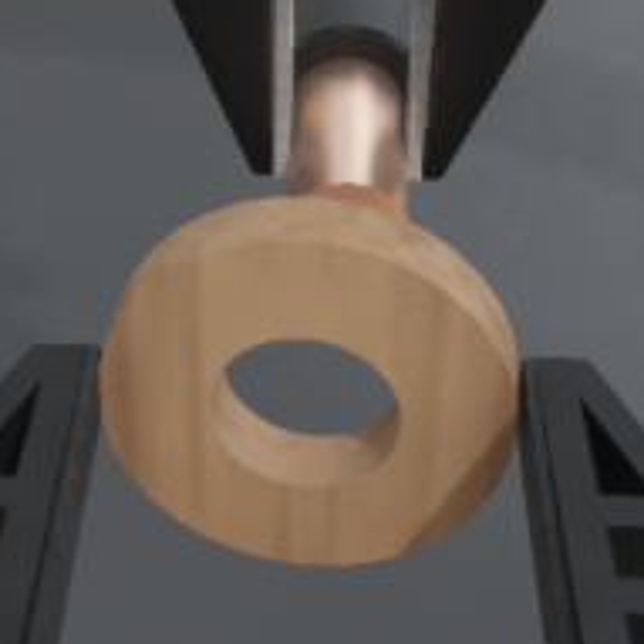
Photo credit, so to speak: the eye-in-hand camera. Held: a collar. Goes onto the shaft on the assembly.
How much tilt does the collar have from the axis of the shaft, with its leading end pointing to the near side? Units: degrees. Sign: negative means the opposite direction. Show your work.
Leading end at (313, 365)
10 mm back along its center line: (298, 446)
If it were straight, that would be at (311, 448)
The difference has a component of 0.8 px to the near side
At about 9.63 px/mm, that's 0.8 / 9.63 = 0.1 mm
Its tail end leans asin(0.1 / 10) = 1° that way, so its leading end points to the far side
=> -1

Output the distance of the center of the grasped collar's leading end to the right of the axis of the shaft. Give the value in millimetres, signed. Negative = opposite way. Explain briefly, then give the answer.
Leading end at (313, 365), shaft at (347, 234)
Gap along the axis ≈ 21.9 mm
Pushed straight on, it lands at (317, 217)
Its miss has a component of 30.7 px left
Scale that way ≈ 10.63 px/mm
Offset = 30.7 / 10.63 = 2.9 mm
=> -2.9

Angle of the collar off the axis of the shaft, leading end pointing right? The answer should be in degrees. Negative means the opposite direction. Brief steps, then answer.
Leading end at (313, 365)
10 mm back along its center line: (298, 446)
If it were straight, that would be at (311, 448)
The difference has a component of 12.6 px left
At about 12.94 px/mm, that's 12.6 / 12.94 = 1.0 mm
Its tail end leans asin(1.0 / 10) = 6° that way, so its leading end points right
=> +6

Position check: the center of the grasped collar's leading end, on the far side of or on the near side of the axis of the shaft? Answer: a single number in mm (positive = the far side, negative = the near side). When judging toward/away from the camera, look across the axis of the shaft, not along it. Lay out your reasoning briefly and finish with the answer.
Leading end at (313, 365), shaft at (347, 234)
Gap along the axis ≈ 21.9 mm
Pushed straight on, it lands at (317, 217)
Its miss has a component of 17.0 px to the near side
Scale that way ≈ 8.79 px/mm
Offset = 17.0 / 8.79 = 1.9 mm
=> -1.9

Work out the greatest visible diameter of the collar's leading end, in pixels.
405 px

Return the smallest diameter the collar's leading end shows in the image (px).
315 px

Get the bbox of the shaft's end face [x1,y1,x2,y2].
[286, 182, 409, 284]

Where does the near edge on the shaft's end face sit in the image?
(348, 182)

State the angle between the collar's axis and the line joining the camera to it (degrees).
39°

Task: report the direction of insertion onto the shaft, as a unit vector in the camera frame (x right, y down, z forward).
[0.03, -0.59, 0.81]

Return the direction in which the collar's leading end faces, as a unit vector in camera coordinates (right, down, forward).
[0.13, -0.58, 0.81]

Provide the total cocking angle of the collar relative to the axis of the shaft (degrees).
6°
